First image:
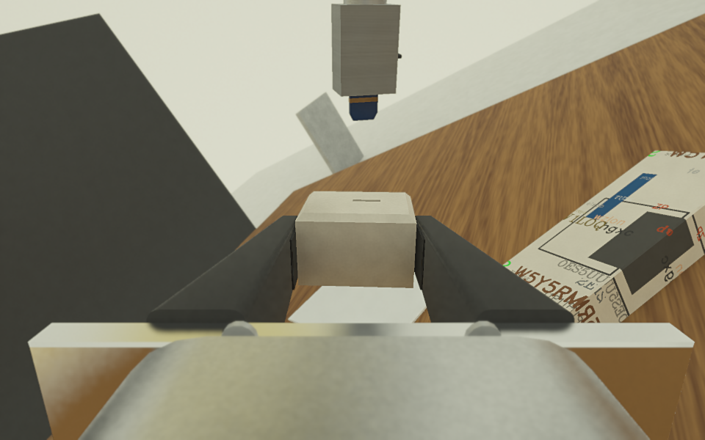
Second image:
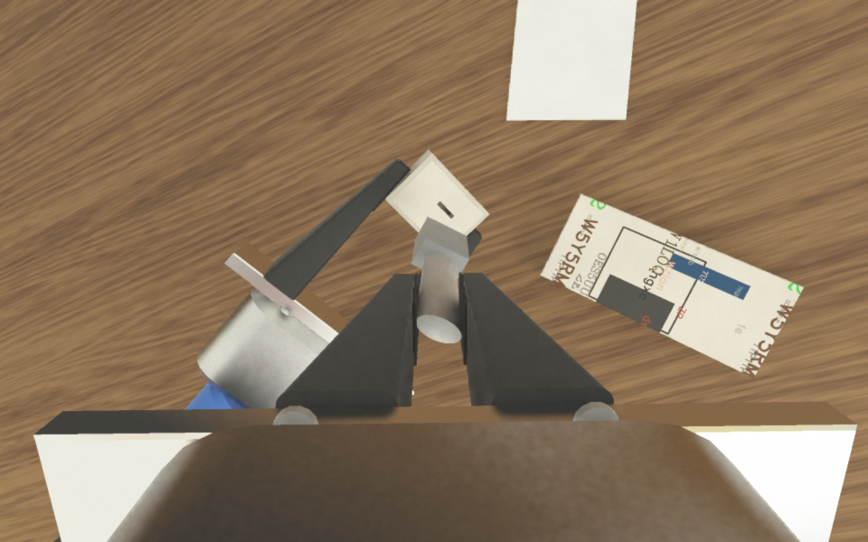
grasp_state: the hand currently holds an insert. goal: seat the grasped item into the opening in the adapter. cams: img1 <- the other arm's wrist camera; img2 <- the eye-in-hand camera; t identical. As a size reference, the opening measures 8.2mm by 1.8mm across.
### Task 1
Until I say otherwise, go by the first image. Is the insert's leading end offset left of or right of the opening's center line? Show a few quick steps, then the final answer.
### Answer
Tip at (363, 119), opening at (366, 200)
Gap along the axis ≈ 24.1 mm
Pushed straight in, it lands at (362, 205)
Its miss has a component of 3.9 px left
Scale that way ≈ 3.42 px/mm
Offset = 3.9 / 3.42 = 1.1 mm
Final answer: Left
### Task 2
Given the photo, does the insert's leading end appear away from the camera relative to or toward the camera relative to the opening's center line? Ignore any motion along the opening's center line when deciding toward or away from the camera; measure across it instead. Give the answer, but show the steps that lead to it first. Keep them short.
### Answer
The first image: tip at (363, 119), opening at (366, 200)
The second image: tip at (440, 230), opening at (445, 210)
Let g be the gap along the axis, d the offset away from the first image's camera, and s the offset to the right in the first image
s ≈ -1.1 mm
In the first image it looks 21.7 mm out along the axis: 0.96 g + 0.3 d = 21.7
In the second image it looks -4.7 mm across the axis (right is positive): 0.95 d + 0.31 s = -4.7
Solving: g = 24.0 mm, d = -4.6 mm
Final answer: Toward
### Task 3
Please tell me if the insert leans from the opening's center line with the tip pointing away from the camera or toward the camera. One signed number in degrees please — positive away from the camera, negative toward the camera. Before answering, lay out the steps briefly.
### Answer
If it were straight, the insert would be seen about 83° from end-on
It's seen about 75° from end-on
Its tail end leans 83 - 75 = 8° toward the camera, so its tip points away from the camera
Final answer: 8
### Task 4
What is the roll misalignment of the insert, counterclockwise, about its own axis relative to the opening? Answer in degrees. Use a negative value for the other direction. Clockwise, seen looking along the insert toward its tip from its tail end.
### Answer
19
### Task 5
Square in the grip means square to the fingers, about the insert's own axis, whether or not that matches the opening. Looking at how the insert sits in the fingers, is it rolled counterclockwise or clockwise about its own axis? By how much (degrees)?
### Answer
Clockwise, 28°
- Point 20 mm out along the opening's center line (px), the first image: (367, 132)
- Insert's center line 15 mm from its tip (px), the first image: (364, 61)
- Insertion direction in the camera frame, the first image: [0.00, 0.94, 0.34]
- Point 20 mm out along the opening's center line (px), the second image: (451, 220)
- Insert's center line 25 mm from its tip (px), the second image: (440, 258)
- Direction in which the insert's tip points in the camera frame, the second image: [0.02, -0.40, 0.91]
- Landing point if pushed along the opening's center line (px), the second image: (435, 216)
